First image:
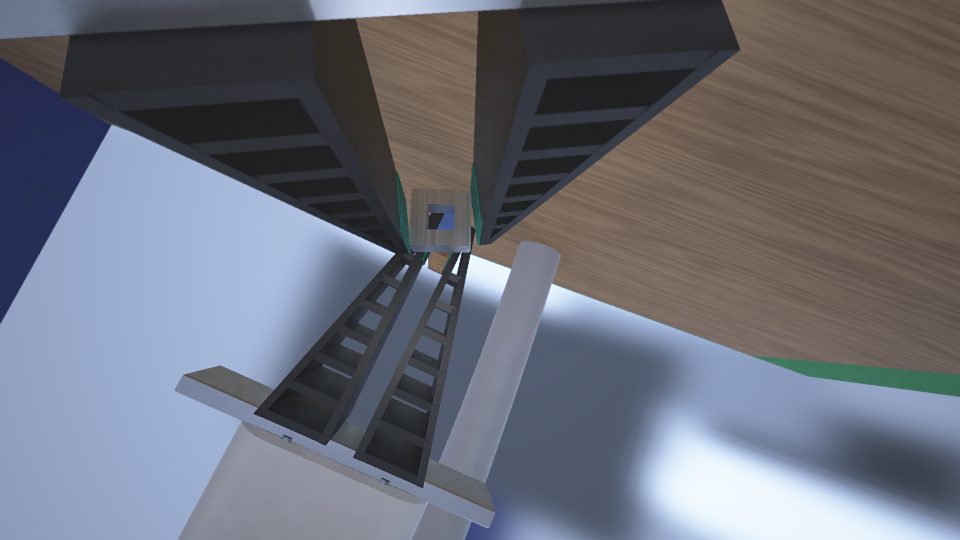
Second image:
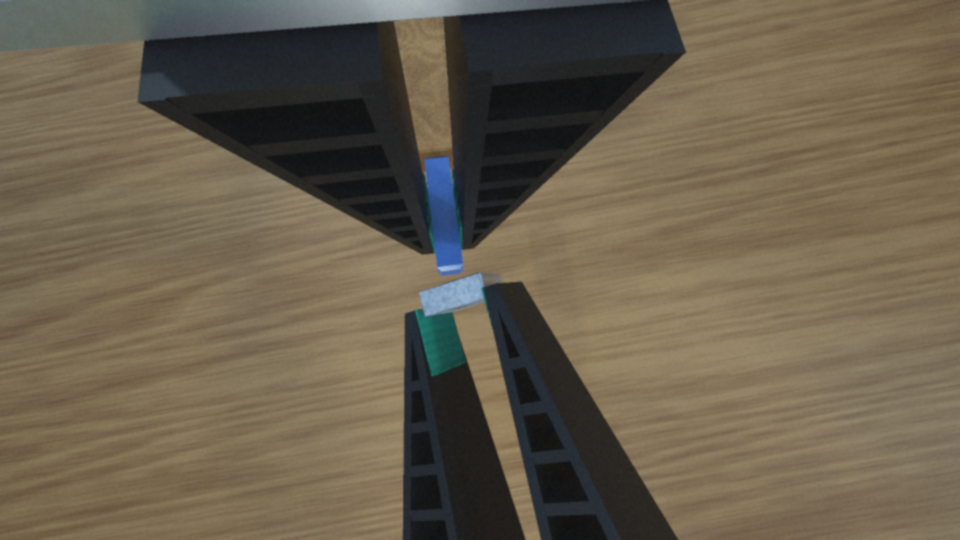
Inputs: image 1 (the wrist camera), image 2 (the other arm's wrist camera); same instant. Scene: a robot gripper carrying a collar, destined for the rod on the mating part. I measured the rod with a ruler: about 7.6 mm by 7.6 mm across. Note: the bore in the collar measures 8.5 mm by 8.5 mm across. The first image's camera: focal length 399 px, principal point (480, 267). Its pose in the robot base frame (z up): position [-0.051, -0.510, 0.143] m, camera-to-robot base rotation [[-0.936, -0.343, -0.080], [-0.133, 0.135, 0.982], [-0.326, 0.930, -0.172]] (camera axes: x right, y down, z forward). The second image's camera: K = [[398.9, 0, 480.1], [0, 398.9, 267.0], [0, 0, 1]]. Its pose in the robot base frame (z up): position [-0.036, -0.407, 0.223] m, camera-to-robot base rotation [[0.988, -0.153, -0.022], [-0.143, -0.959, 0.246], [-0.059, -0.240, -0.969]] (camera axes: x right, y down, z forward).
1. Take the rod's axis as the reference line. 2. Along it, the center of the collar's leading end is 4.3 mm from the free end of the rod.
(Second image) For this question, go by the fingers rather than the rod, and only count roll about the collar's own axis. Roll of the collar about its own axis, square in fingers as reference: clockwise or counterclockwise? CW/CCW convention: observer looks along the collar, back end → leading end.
Clockwise
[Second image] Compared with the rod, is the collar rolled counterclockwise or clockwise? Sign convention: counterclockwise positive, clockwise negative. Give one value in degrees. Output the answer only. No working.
24
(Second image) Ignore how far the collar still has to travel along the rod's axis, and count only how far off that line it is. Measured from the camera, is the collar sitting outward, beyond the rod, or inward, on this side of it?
Inward
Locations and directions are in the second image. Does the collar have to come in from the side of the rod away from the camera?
No
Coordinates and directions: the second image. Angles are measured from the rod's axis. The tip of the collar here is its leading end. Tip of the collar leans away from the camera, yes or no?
No
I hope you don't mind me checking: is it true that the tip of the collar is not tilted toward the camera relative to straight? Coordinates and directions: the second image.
No
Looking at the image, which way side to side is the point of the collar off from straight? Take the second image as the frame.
Left
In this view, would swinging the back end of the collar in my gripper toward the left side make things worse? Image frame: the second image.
No
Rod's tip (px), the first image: (452, 221)
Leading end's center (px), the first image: (441, 224)
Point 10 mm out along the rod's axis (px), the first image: (454, 214)
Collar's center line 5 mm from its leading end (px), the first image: (441, 219)
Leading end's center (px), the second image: (461, 282)
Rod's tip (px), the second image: (451, 272)
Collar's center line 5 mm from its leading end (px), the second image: (466, 299)
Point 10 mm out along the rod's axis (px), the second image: (455, 305)
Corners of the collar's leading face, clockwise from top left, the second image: (417, 292), (480, 271), (501, 273), (446, 291)
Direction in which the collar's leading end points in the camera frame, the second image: [-0.27, -0.95, 0.14]
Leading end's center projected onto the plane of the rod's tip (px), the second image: (459, 268)
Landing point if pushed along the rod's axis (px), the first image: (441, 227)
